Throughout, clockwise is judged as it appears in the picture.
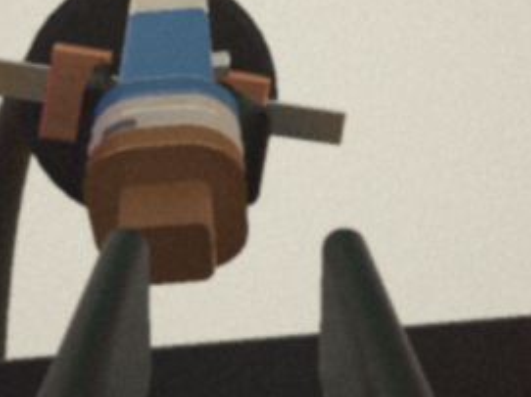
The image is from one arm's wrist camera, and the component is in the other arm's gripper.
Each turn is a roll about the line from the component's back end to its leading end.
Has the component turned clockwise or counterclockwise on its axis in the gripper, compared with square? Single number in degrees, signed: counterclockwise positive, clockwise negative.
15.9
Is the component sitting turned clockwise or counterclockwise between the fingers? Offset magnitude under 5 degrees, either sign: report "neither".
counterclockwise
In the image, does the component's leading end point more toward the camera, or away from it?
toward
